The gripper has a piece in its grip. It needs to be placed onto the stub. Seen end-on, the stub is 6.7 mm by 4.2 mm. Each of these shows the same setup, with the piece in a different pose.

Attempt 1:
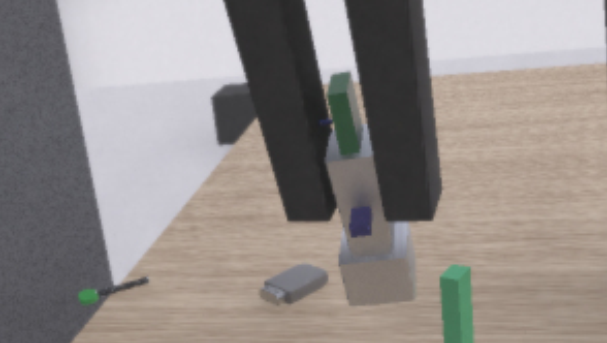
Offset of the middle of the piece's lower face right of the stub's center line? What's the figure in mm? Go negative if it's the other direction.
-15.2
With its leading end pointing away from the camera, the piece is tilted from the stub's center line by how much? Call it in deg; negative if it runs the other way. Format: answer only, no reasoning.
10
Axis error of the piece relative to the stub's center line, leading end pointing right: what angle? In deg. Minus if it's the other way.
6
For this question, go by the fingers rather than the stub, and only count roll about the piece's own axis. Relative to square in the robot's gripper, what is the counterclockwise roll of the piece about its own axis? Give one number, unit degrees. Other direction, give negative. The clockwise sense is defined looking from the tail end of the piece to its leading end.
11
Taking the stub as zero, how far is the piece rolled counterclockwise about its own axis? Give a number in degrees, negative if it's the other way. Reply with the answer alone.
25
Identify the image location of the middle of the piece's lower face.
(383, 280)
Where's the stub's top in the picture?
(455, 271)

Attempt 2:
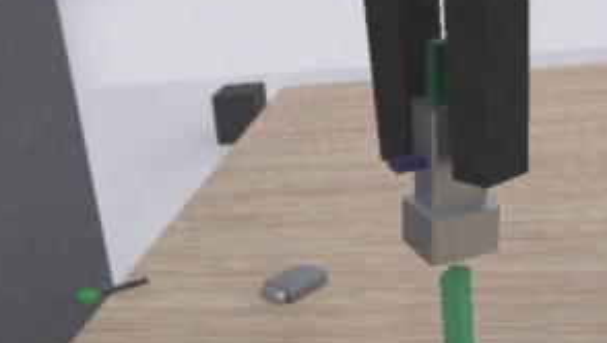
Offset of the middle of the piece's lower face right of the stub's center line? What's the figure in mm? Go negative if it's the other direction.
-0.9
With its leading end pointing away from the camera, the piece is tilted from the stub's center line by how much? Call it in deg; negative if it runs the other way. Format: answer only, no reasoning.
4
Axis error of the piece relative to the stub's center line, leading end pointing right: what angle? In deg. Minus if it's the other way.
-4
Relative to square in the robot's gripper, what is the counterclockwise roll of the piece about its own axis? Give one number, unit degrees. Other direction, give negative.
-16
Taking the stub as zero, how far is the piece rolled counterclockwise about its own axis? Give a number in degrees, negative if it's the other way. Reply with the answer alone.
-37
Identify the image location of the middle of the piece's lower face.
(449, 245)
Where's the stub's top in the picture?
(455, 271)

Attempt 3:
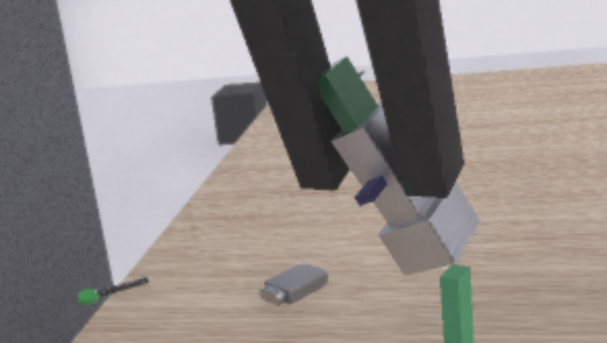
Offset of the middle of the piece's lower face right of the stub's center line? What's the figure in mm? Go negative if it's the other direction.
-2.3
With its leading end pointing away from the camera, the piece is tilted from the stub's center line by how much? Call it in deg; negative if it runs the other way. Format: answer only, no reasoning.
0
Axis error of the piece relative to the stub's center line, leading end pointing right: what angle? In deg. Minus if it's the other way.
26
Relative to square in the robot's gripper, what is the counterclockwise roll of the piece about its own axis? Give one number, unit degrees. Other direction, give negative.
-2
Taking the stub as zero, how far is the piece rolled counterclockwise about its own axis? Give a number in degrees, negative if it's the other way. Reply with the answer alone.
0
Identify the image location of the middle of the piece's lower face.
(442, 248)
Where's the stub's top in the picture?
(455, 271)
